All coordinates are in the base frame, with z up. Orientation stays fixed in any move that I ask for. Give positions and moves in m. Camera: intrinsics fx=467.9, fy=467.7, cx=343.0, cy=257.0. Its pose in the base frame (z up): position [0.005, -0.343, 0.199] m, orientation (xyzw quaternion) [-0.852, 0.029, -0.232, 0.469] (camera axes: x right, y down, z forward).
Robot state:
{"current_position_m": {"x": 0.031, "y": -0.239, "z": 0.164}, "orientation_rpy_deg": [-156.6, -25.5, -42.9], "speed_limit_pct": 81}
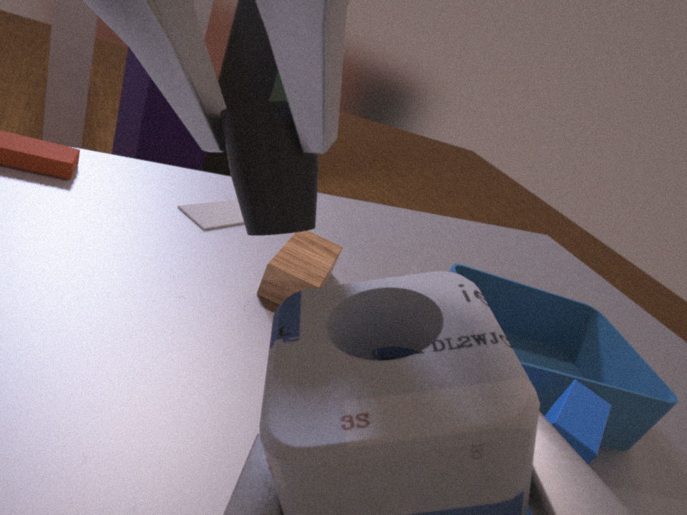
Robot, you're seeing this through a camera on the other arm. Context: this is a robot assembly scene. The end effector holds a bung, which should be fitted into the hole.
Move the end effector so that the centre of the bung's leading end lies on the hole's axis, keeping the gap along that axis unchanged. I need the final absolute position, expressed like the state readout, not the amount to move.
{"x": 0.040, "y": -0.275, "z": 0.174}

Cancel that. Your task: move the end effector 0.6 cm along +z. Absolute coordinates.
{"x": 0.031, "y": -0.239, "z": 0.170}

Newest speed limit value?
81%
